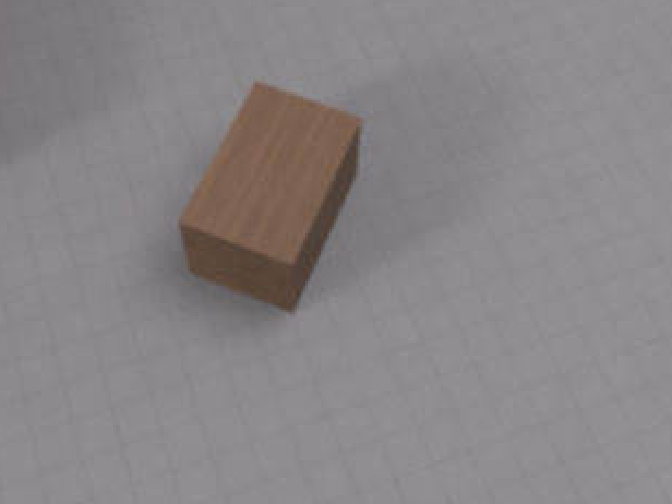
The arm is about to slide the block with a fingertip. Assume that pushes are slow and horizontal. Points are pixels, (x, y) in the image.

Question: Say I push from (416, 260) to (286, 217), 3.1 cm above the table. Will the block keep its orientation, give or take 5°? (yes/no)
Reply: no
